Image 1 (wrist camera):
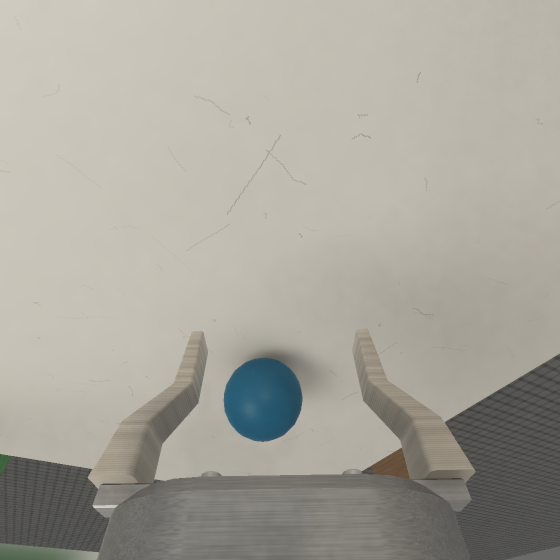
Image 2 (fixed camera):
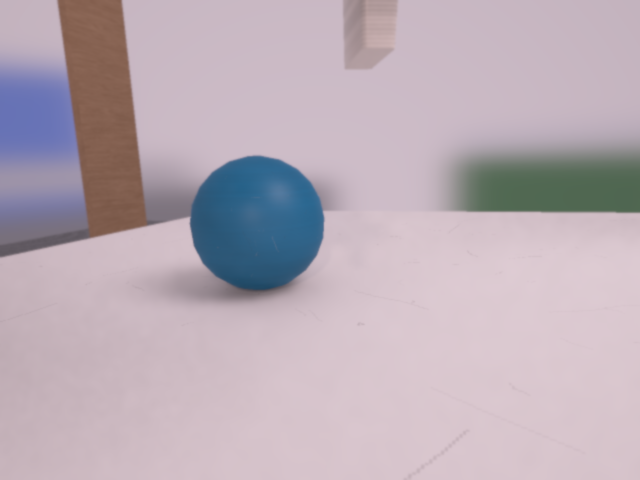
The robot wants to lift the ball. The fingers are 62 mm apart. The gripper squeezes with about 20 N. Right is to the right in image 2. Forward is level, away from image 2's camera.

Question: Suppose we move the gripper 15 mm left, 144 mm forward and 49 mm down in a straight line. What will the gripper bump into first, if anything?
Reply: The ball
